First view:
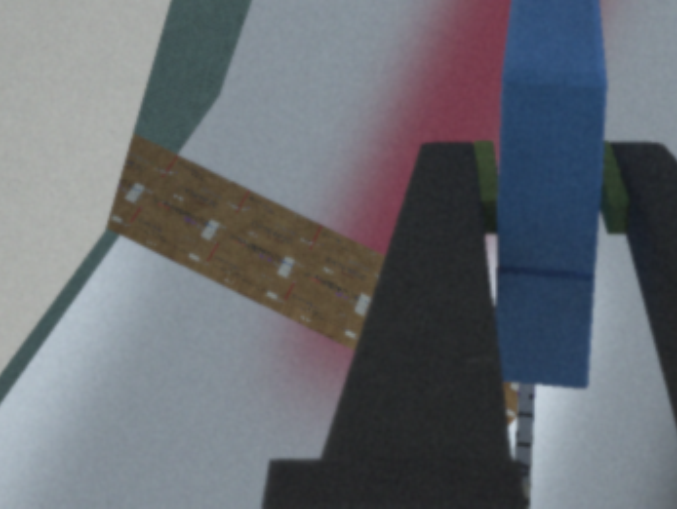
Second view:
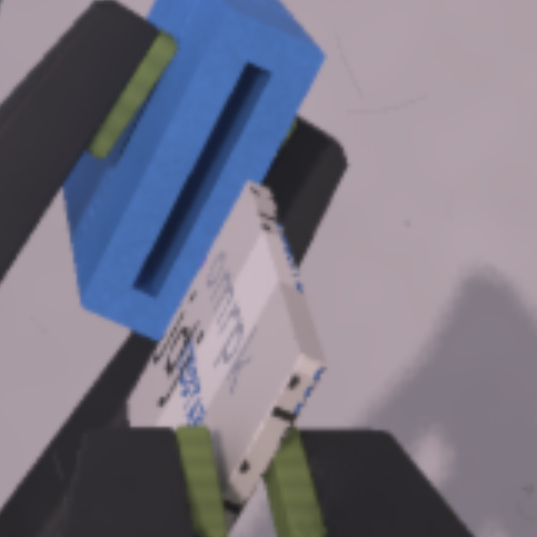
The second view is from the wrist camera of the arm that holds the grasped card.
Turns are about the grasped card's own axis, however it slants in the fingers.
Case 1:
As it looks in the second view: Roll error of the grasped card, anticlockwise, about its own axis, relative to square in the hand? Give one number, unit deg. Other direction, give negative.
-24.6
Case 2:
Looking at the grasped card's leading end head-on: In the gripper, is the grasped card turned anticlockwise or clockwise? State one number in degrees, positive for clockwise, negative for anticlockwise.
-24.6
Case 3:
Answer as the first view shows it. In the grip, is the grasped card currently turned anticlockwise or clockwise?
anticlockwise
